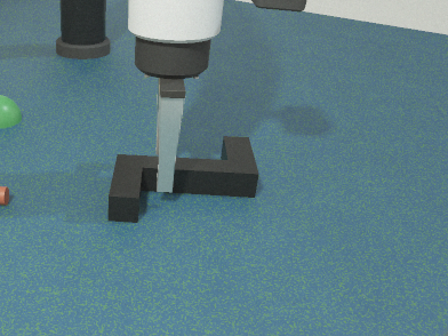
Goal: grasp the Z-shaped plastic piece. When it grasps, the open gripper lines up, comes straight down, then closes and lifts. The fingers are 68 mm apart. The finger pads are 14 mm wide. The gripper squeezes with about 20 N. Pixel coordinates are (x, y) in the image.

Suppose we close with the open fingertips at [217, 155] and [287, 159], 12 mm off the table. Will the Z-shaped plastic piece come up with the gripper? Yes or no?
Yes
